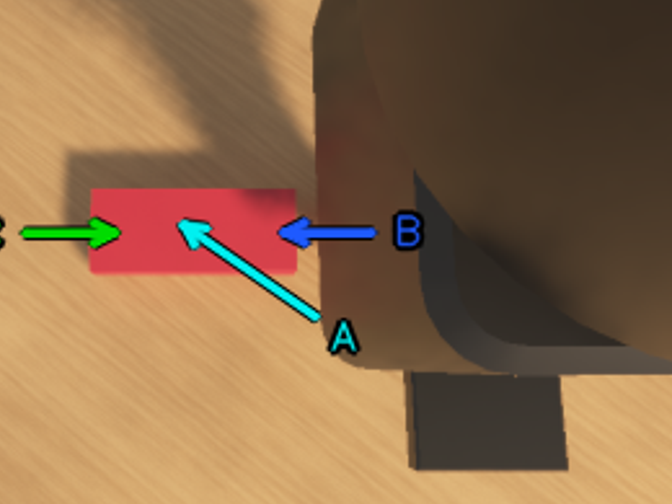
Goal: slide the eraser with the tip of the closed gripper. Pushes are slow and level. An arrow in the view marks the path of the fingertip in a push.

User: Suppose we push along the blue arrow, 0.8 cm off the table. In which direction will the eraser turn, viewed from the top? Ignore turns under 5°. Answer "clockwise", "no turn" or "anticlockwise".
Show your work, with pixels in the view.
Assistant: The push goes from [371, 232] to [284, 232].
In the view, it goes mostly left.
The center of mass is at [194, 233].
The push's line passes through the center of mass.
Pushing left, through the center of mass, slides it with almost no turn.
Answer: no turn
